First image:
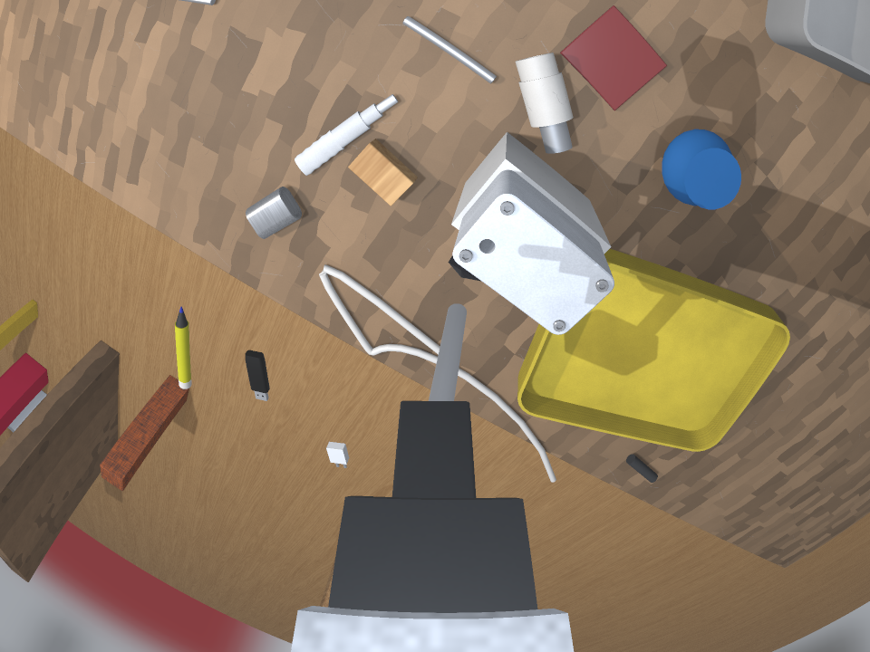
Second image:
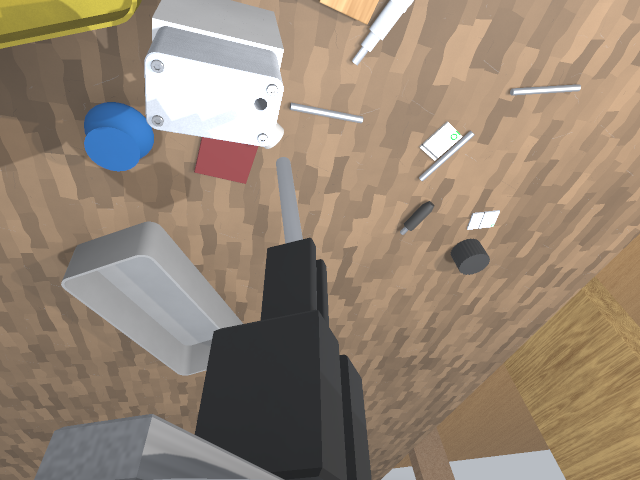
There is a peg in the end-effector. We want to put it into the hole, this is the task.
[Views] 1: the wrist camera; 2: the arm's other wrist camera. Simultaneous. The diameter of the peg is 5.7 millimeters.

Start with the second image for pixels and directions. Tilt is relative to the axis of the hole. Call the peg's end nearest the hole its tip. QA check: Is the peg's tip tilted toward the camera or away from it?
The tip is tilted 2° toward the camera.

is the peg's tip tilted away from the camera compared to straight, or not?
no

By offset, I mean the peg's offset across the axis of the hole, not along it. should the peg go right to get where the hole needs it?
no

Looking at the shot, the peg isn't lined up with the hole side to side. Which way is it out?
Right

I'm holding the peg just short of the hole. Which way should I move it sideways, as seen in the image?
Left.
